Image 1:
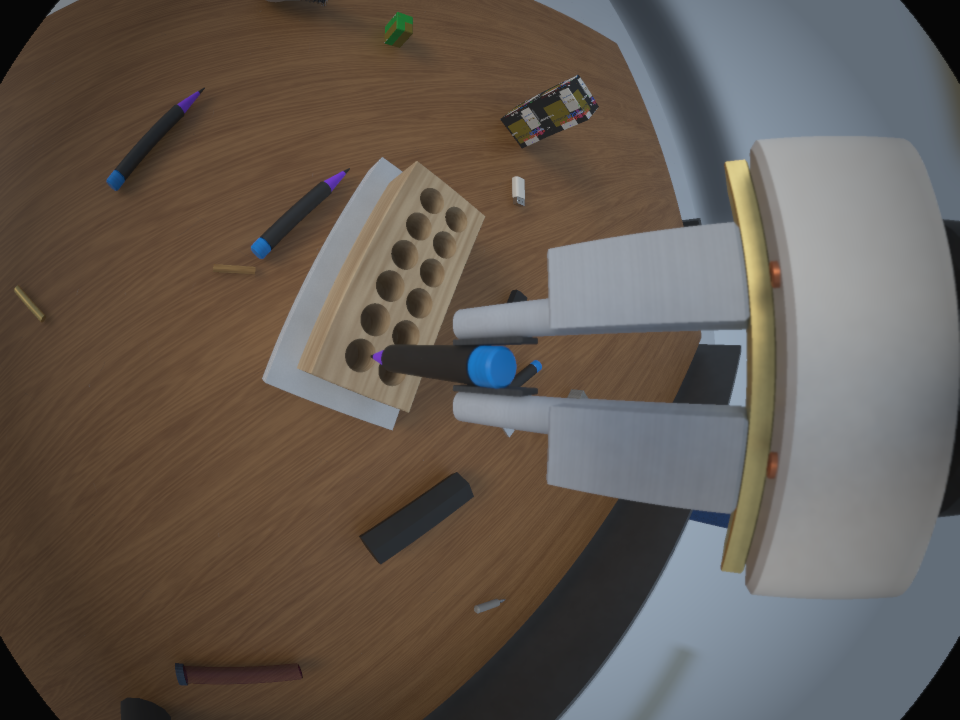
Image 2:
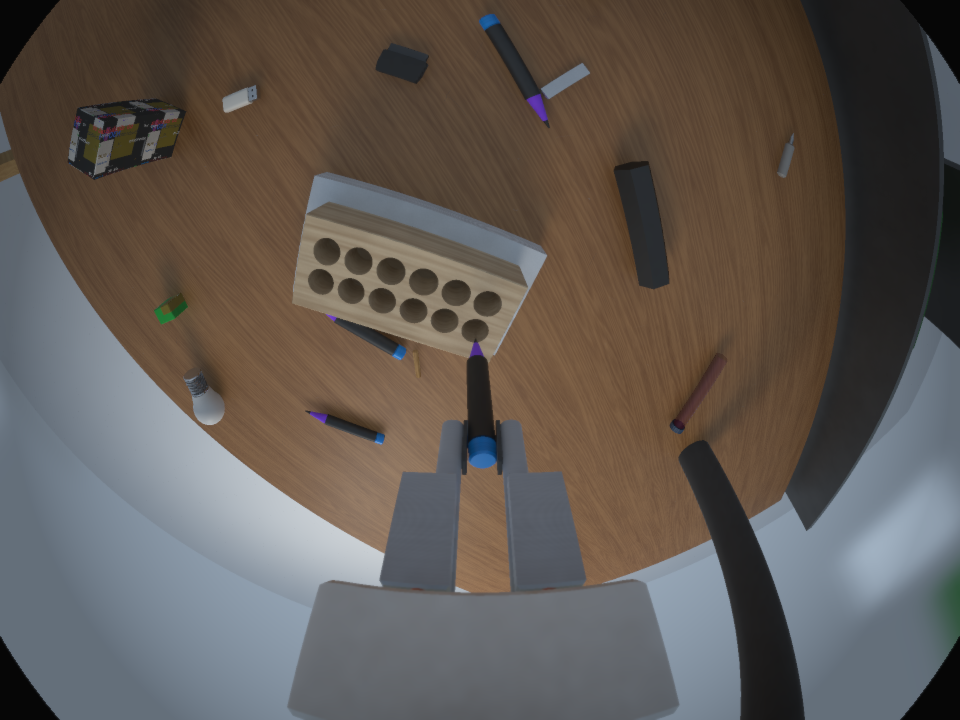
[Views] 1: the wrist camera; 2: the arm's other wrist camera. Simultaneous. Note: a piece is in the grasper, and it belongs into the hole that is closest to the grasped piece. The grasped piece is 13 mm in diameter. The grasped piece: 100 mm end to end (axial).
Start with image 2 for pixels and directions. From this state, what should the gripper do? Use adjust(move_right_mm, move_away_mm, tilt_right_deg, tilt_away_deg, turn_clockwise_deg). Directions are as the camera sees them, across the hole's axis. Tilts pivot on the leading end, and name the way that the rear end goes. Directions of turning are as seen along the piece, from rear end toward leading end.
adjust(-0.1, 1.2, 0, 0, 0)
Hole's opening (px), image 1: [360, 355]
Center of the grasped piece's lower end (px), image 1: [371, 356]
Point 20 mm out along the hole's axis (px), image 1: [374, 356]
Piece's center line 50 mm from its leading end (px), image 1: [418, 360]
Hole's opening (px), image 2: [475, 330]
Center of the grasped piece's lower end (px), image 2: [475, 339]
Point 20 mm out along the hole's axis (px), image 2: [476, 346]
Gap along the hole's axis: 13 mm
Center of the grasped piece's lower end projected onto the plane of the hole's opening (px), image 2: [475, 329]
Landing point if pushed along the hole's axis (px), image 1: [362, 355]
